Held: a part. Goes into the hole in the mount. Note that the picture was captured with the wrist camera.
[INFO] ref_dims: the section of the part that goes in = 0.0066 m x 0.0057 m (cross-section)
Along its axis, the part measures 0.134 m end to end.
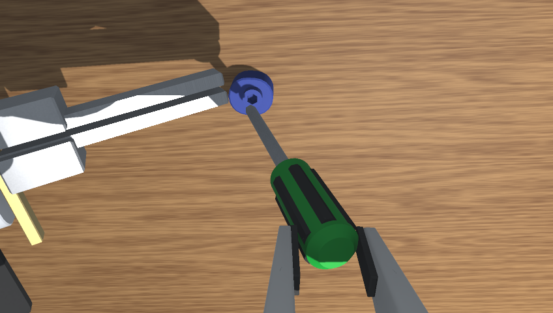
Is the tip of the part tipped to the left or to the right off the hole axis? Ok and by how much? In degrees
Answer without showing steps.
Left, 15°

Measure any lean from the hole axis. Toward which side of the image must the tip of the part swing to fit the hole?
Right

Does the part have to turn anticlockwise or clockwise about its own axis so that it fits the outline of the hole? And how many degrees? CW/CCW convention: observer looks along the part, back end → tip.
Clockwise, 2°

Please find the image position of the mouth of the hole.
[252, 99]

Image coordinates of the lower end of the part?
[250, 109]

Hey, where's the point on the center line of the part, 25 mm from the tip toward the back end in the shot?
[259, 124]

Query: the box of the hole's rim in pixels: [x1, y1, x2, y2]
[247, 93, 257, 104]

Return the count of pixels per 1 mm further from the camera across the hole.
1.5

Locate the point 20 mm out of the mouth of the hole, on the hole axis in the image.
[250, 109]

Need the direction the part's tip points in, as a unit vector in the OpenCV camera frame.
[-0.26, -0.44, 0.86]

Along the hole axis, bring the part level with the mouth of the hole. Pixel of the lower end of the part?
[252, 100]

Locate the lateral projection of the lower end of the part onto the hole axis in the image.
[250, 108]
